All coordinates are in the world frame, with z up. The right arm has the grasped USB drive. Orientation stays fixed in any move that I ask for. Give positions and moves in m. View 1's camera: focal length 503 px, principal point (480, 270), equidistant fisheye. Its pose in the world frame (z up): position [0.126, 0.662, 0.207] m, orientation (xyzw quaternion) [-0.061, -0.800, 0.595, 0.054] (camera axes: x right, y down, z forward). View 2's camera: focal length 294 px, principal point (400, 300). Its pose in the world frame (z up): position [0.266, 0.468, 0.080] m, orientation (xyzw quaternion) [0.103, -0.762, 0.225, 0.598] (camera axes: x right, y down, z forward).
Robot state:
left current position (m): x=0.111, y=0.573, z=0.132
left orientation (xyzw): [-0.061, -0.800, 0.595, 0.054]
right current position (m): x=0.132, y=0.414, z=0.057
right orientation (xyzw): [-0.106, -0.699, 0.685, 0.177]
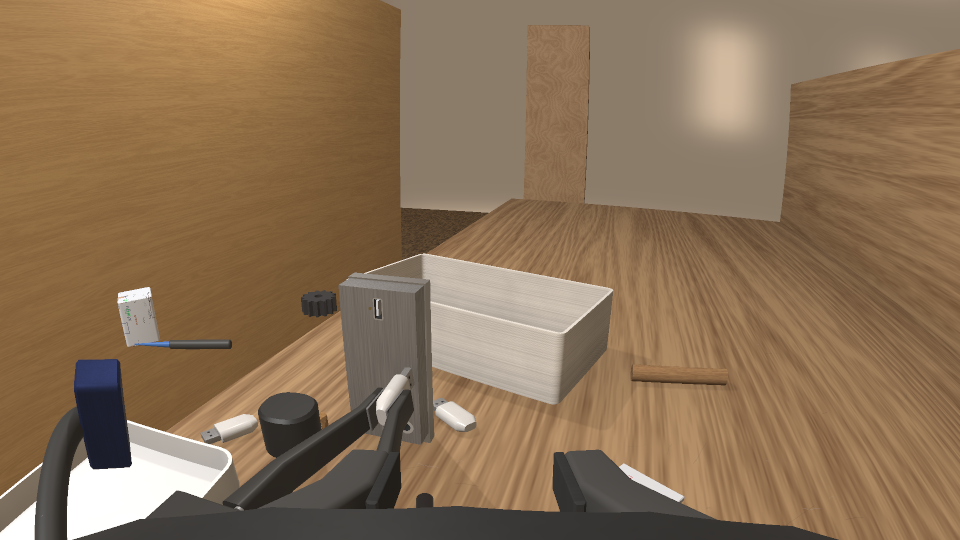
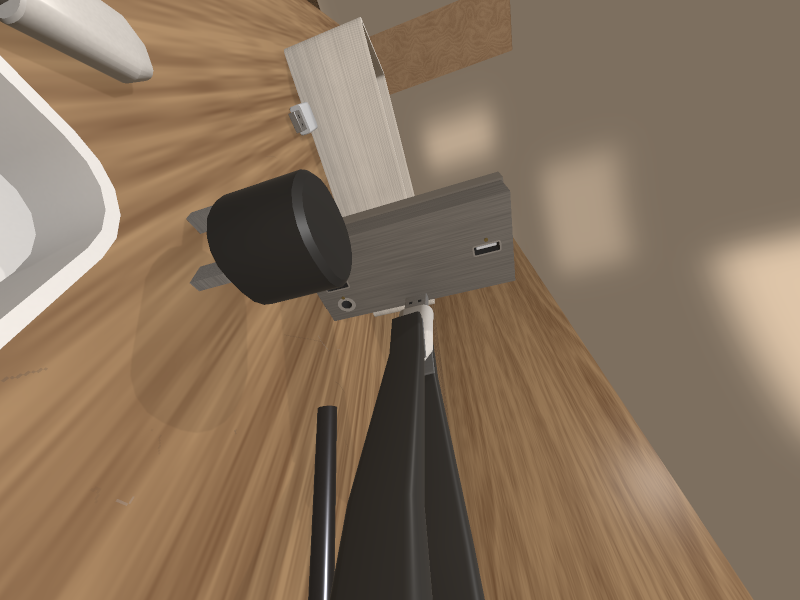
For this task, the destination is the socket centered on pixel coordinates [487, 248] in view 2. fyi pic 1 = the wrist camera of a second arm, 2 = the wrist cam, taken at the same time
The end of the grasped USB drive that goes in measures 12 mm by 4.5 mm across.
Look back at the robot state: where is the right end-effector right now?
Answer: x=0.132, y=0.414, z=0.057
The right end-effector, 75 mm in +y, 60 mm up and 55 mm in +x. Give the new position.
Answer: x=0.187, y=0.489, z=0.117
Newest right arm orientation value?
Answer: [-0.106, -0.699, 0.685, 0.177]
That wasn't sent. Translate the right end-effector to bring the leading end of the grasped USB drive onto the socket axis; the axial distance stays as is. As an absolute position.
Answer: x=0.150, y=0.406, z=0.097
